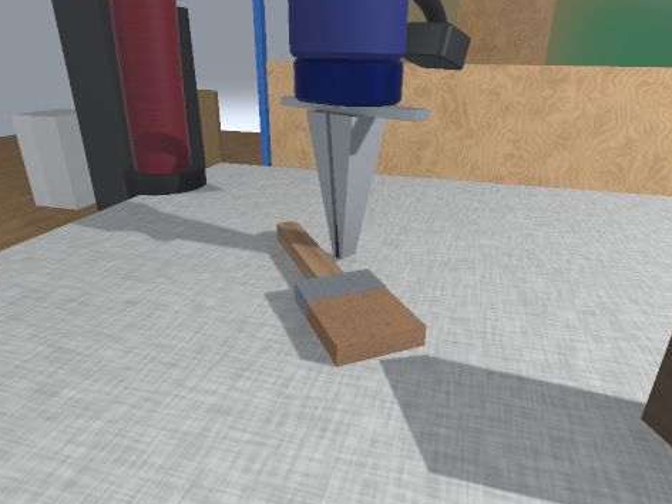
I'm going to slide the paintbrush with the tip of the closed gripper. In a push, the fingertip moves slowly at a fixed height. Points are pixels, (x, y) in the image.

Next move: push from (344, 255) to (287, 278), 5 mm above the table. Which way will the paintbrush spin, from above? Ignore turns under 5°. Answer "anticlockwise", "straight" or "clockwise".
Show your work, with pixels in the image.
In the image, it goes mostly left.
The center of mass is at (332, 284).
The push's line passes above the center of mass.
Pushing left, above the center of mass, turns it counterclockwise.
Answer: anticlockwise
